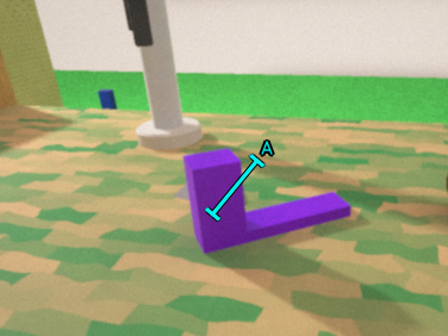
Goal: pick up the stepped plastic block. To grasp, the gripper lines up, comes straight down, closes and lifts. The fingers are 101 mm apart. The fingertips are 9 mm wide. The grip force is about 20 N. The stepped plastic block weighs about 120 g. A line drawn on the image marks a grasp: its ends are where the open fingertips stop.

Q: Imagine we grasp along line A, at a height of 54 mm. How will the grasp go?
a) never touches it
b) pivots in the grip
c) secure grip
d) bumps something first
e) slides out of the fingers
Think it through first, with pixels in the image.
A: Open fingertips: (212, 214) and (256, 160)
Way in: clear.
The fingers overlap it by 20 mm from their tips.
They meet a corner or a slope.
That's too steep for friction to hold.
Answer: e
